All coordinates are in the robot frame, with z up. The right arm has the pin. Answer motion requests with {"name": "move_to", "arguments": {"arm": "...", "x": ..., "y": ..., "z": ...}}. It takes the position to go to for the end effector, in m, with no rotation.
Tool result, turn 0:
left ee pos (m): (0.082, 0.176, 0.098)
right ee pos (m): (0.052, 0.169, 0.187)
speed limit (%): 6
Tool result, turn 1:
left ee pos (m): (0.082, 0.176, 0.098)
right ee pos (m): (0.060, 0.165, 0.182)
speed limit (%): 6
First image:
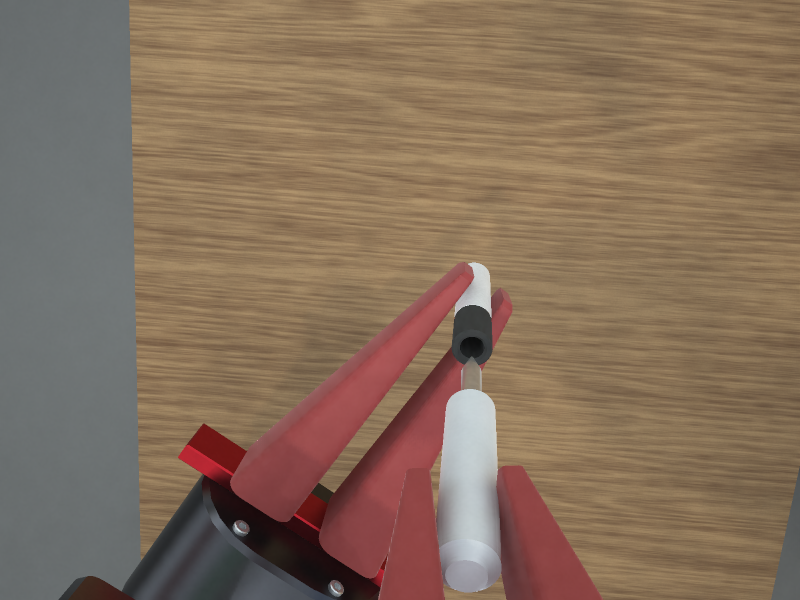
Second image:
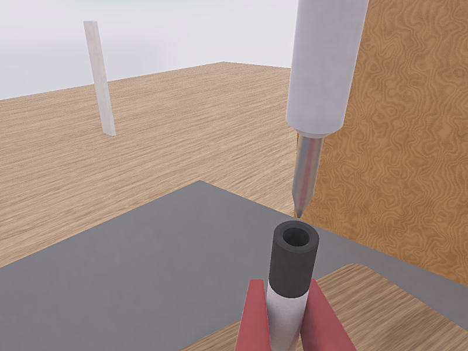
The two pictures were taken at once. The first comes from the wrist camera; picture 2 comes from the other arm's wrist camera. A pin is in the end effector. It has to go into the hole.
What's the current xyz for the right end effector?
(0.060, 0.165, 0.182)
